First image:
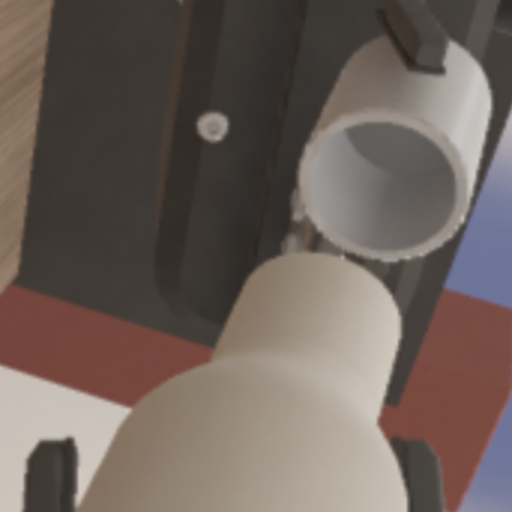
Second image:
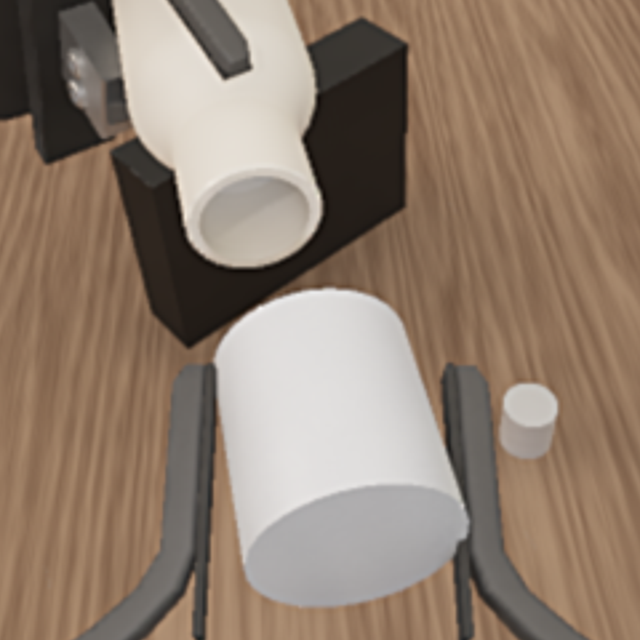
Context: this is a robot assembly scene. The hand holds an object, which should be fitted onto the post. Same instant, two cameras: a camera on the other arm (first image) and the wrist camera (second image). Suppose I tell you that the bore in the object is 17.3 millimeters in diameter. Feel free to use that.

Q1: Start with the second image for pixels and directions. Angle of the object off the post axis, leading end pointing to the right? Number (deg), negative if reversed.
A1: +1
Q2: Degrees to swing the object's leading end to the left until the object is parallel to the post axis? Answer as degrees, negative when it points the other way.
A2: +1
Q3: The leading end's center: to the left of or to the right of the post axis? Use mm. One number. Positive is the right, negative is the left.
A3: +2
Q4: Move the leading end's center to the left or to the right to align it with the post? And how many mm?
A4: left, 2 mm
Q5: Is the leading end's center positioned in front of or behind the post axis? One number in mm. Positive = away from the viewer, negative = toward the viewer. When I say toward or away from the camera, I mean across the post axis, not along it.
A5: -2
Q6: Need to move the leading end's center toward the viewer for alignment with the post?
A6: no
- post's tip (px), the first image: (319, 317)
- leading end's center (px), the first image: (381, 188)
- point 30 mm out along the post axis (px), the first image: (372, 170)
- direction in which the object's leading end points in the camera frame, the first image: [-0.29, 0.60, -0.74]
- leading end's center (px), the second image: (310, 355)
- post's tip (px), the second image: (255, 219)
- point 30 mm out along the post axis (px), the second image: (306, 417)
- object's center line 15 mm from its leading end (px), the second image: (340, 478)
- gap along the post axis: 24 mm
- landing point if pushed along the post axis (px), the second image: (268, 206)
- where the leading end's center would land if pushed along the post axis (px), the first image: (340, 309)
